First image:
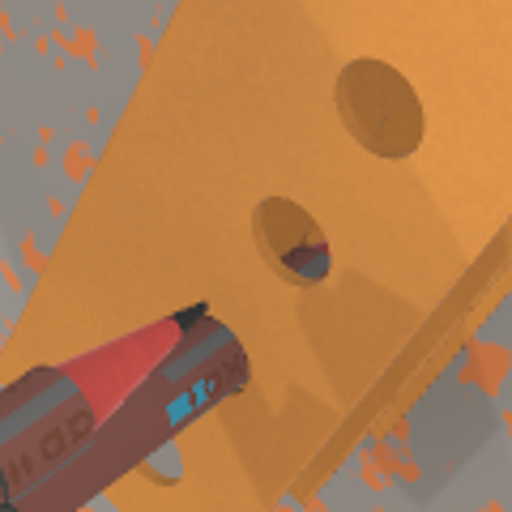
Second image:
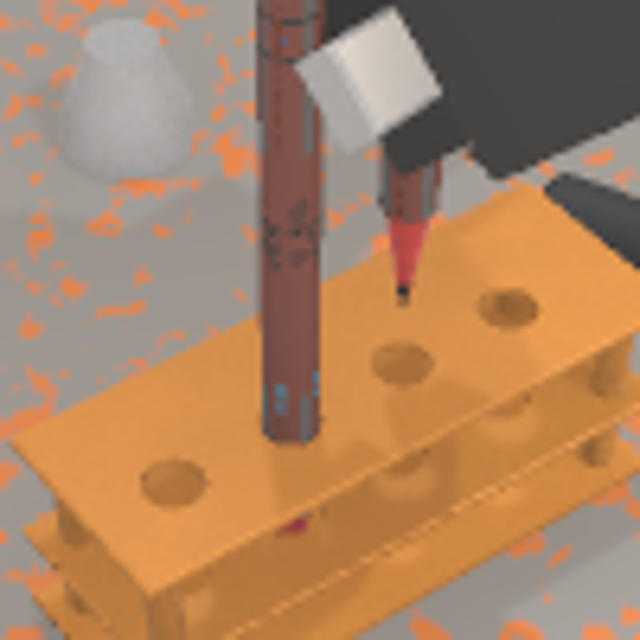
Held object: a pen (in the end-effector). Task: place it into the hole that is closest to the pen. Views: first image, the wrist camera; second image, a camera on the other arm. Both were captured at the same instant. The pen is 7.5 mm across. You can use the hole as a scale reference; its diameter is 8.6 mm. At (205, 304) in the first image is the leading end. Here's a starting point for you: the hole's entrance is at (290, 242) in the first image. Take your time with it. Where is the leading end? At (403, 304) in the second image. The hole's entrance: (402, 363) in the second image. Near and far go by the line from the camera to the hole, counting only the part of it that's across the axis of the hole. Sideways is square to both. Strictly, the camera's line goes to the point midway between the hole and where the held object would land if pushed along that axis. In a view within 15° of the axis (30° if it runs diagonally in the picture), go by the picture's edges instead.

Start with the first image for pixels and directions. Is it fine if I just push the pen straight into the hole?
Yes. It's lined up and straight, so slide it straight in.
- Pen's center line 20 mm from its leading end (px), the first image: (32, 427)
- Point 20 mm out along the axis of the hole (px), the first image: (131, 355)
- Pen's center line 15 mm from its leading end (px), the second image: (408, 215)
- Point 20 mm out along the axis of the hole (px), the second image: (408, 250)
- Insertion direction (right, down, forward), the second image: [-0.01, 0.62, 0.78]
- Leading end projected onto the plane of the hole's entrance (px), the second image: (399, 364)
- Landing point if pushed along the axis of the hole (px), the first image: (288, 244)
